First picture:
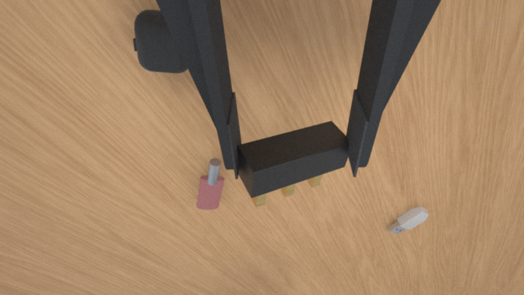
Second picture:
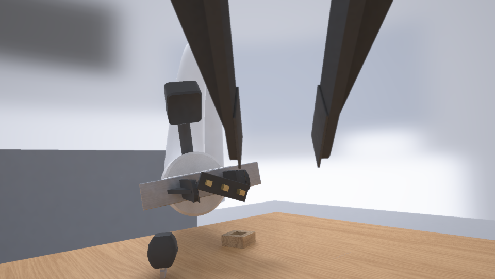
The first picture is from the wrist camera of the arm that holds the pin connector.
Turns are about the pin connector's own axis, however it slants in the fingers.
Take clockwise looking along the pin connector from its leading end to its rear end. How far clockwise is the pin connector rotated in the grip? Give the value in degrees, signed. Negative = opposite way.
27
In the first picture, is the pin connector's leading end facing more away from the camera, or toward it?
away
